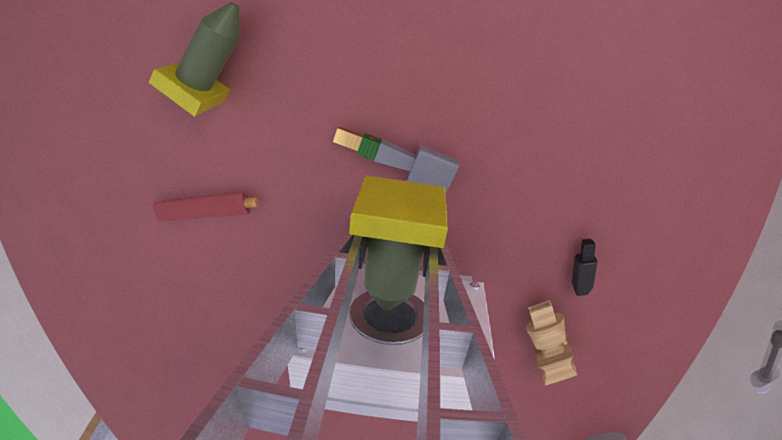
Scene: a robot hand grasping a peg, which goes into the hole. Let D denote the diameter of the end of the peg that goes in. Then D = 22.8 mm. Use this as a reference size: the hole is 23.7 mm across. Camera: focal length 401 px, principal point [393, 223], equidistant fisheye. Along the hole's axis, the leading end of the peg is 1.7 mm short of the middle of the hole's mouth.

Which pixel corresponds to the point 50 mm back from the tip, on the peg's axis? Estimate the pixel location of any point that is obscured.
[401, 209]
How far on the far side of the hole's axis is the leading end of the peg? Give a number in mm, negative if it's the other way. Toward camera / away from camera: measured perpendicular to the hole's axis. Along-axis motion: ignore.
2.1
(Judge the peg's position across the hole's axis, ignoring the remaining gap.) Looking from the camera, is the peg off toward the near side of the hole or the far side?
Far side
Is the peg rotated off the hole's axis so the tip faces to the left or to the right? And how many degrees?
Left, 2°
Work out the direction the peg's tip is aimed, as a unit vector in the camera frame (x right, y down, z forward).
[-0.12, 0.85, 0.51]
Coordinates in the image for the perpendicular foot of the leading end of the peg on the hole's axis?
[390, 310]
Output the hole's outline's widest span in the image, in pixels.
52 px
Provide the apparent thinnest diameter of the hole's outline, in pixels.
35 px
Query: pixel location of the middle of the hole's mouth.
[390, 313]
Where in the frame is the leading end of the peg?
[386, 306]
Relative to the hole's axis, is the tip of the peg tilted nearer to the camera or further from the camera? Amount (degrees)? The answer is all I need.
Further, 1°
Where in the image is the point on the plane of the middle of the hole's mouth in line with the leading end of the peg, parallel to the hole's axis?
[386, 309]
